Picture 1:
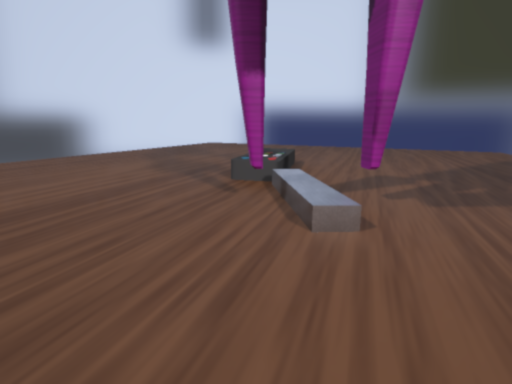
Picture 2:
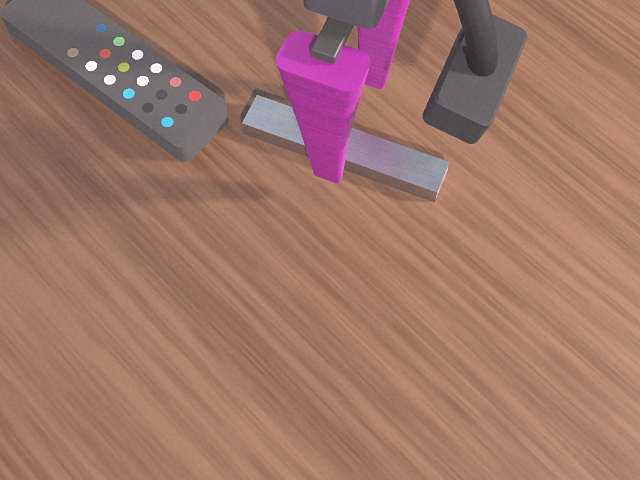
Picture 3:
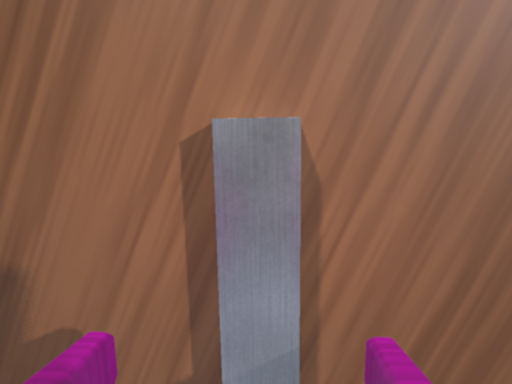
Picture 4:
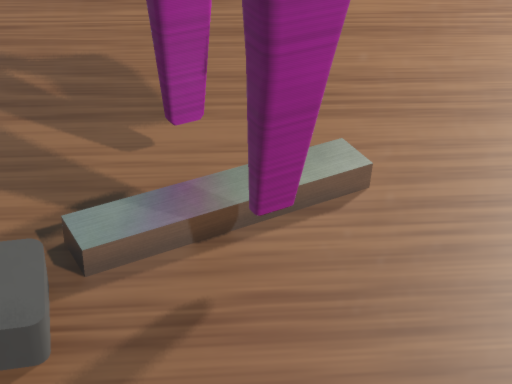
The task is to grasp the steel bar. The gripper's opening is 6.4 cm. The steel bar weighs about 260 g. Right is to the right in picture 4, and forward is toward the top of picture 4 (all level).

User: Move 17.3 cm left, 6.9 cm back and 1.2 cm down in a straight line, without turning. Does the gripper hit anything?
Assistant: Yes
